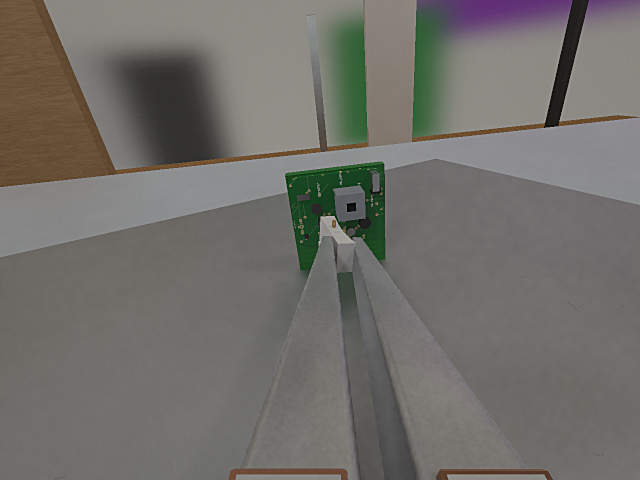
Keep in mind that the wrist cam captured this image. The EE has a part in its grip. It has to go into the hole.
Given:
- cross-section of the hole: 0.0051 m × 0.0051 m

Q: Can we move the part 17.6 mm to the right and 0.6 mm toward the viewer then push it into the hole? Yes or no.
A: No. Tilt the part's back end 8° to the left, pivoting on its tip. Roll it 9° anticlockwise, as seen from its back end. Then make that move, and slide it straight in.
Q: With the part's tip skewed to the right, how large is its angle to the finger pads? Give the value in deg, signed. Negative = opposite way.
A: -10
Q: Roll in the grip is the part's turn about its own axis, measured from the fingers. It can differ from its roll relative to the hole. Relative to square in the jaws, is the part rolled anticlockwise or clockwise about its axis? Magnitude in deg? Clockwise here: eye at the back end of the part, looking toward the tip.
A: Can't tell exactly from this view: somewhere between 27° clockwise and 5° anticlockwise. I'd look again from closer, or from another side.
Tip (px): [322, 220]
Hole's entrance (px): [351, 207]
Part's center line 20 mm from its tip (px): [330, 233]
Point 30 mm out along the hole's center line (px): [362, 230]
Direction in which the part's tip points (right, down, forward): [-0.21, -0.37, 0.91]
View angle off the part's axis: 22°
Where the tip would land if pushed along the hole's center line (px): [321, 218]
